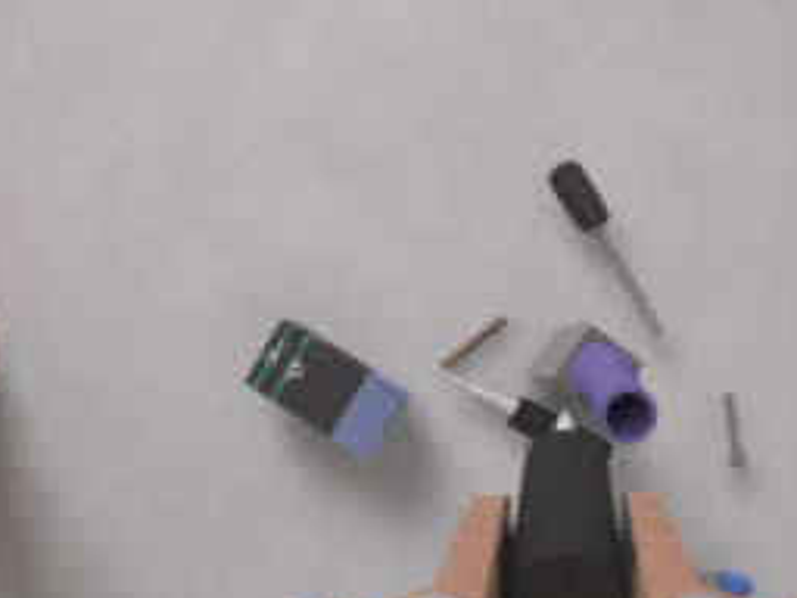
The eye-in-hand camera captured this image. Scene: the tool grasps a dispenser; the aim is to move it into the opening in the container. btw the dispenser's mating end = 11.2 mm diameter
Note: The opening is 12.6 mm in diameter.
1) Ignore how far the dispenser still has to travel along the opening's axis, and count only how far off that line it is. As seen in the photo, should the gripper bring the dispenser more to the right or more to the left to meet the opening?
It should bring it more to the right.
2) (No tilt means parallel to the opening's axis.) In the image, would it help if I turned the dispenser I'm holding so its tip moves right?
No
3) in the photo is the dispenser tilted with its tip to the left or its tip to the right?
right
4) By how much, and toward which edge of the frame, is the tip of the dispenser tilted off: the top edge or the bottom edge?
4° toward the top edge
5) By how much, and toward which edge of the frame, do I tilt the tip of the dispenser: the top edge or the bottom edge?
4° toward the bottom edge
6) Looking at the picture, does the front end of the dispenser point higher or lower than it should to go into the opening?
higher
